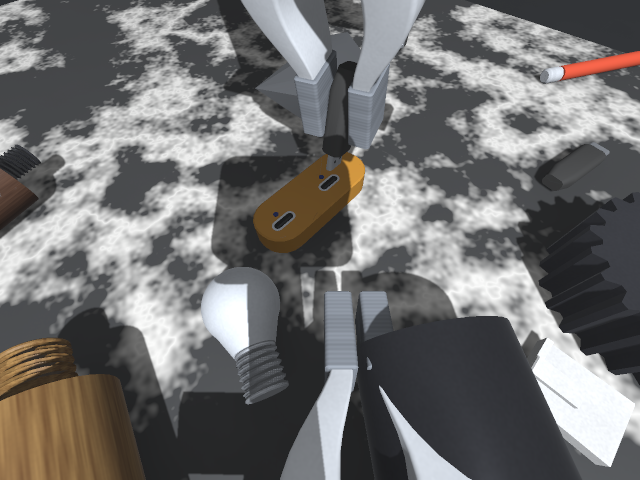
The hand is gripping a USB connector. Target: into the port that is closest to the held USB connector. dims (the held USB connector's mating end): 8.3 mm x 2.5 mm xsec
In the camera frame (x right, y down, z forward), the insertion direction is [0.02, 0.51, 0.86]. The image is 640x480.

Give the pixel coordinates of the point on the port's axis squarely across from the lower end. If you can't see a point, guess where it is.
(329, 169)
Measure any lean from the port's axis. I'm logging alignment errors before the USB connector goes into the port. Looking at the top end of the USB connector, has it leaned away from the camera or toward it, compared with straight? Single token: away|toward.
away
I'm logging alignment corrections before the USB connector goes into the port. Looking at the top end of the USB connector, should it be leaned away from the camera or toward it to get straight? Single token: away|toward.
toward
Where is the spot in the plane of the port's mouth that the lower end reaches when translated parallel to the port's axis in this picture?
(333, 179)
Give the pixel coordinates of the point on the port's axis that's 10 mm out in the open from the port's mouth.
(329, 163)
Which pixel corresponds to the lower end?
(333, 165)
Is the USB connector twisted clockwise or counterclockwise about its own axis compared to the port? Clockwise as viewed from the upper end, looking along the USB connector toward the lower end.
Counterclockwise
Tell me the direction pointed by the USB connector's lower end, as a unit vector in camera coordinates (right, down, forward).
[-0.11, 0.65, 0.75]
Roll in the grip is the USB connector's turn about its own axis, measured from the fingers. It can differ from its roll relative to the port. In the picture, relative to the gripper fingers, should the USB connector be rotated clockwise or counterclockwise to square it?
It should be rotated counterclockwise.
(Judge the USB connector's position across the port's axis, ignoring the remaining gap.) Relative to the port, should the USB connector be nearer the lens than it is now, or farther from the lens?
Nearer
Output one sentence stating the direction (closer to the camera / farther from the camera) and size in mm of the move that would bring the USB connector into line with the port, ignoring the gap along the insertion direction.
Move it 1.8 mm closer to the camera.
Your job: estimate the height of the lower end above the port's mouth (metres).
0.0072
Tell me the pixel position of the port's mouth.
(329, 182)
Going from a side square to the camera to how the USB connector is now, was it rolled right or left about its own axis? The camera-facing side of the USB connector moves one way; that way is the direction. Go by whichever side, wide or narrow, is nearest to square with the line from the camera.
Left
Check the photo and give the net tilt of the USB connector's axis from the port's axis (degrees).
12
